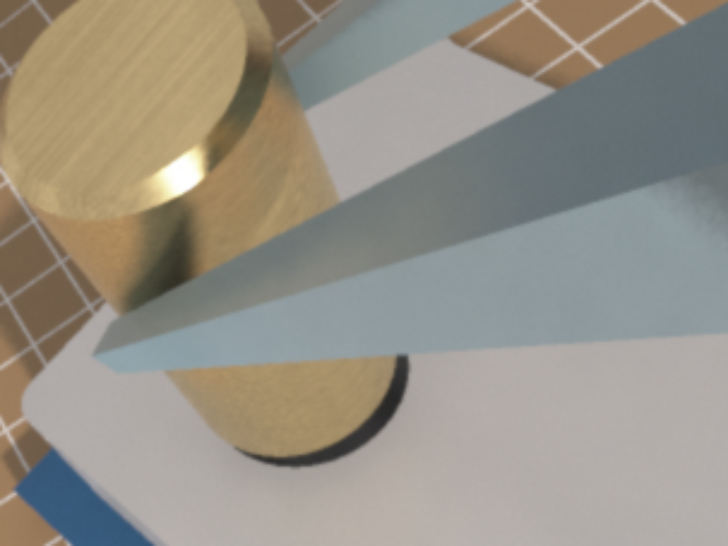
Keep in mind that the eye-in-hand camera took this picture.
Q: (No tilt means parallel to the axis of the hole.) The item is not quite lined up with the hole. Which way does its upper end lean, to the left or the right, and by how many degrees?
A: To the left, 2°

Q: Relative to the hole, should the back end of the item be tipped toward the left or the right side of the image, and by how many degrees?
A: Toward the right side, 2 degrees

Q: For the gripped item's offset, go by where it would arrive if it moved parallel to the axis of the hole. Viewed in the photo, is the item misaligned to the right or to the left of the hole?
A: Left

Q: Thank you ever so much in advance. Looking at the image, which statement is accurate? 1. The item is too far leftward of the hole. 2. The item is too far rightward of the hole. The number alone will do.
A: 1

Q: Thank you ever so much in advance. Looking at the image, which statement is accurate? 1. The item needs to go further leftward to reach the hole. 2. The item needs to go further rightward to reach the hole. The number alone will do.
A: 2

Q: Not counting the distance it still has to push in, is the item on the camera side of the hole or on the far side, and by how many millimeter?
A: On the camera side, 1 mm.

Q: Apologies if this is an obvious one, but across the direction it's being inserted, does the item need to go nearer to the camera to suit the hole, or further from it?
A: further

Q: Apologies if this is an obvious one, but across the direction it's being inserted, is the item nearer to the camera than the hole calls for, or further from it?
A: nearer
